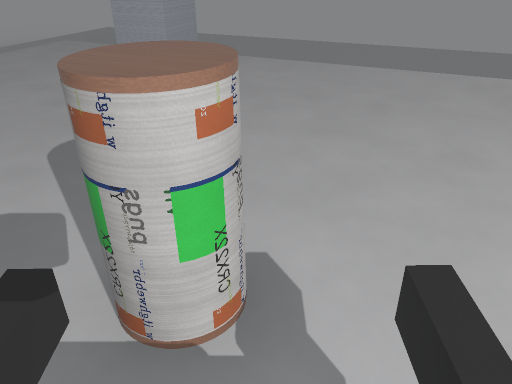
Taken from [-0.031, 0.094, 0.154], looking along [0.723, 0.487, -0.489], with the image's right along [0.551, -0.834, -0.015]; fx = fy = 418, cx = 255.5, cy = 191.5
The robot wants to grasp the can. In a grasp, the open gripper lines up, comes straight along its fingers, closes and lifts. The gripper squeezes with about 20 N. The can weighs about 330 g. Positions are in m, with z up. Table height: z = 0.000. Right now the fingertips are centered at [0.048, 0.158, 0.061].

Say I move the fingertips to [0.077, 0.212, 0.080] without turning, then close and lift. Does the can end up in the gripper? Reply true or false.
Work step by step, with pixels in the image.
Open fingertips: [33, 166] and [294, 163]
Their height above the table: 0.080 m
Way in: clear.
The fingers overlap it by 0.024 m from their tips.
Width at the pads: 0.061 m
Once gripped, the pads press on it about 20° from head-on.
Weight: about 330 g
Center of mass: [169, 195]
The pads can hold that.
Answer: true

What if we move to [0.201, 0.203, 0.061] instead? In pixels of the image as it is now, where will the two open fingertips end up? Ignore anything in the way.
[232, 124] and [400, 122]

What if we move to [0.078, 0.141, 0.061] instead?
[168, 260] and [473, 258]
